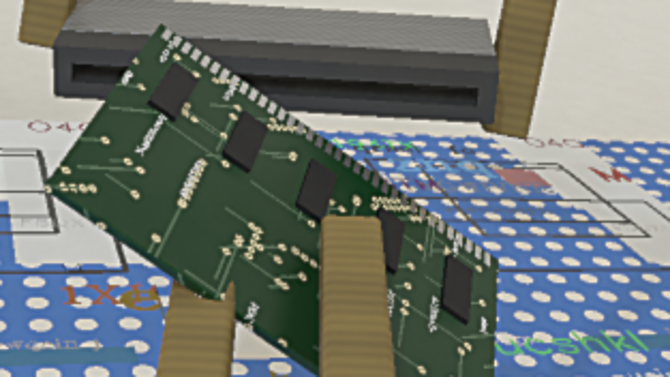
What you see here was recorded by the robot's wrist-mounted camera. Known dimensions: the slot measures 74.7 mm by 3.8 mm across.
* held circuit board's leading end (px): (329, 145)
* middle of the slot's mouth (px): (273, 85)
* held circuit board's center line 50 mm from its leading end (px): (273, 324)
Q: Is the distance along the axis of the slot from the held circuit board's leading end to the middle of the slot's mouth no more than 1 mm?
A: no
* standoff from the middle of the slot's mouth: 13 mm
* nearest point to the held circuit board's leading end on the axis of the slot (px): (267, 118)
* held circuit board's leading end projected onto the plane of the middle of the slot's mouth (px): (331, 110)
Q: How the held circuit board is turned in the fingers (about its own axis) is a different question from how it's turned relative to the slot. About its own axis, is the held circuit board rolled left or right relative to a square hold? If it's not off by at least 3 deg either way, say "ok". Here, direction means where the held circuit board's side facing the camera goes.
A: right
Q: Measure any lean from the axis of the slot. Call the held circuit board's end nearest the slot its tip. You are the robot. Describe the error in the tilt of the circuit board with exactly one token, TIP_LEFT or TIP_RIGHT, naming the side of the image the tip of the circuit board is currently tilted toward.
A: TIP_RIGHT
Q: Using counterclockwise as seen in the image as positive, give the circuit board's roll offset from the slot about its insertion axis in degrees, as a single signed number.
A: -32
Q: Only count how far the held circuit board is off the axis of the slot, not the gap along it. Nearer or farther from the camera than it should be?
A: farther
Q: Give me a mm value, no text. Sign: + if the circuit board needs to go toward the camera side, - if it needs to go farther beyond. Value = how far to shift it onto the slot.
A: 4
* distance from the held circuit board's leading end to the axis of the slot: 12 mm
